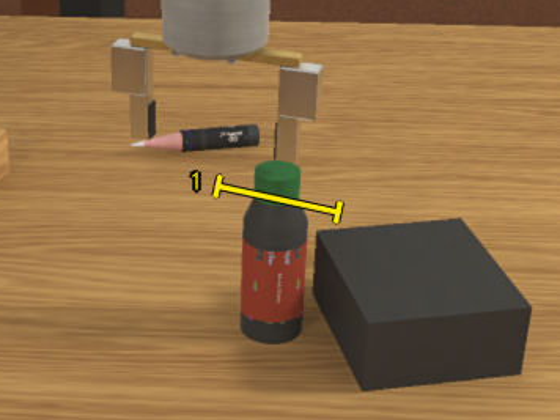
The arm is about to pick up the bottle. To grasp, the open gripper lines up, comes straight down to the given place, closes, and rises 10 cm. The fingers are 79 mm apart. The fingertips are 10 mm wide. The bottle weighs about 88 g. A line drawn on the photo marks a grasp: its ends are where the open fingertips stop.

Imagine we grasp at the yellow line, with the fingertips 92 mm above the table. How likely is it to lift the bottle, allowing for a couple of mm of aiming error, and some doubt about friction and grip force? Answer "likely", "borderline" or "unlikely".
likely
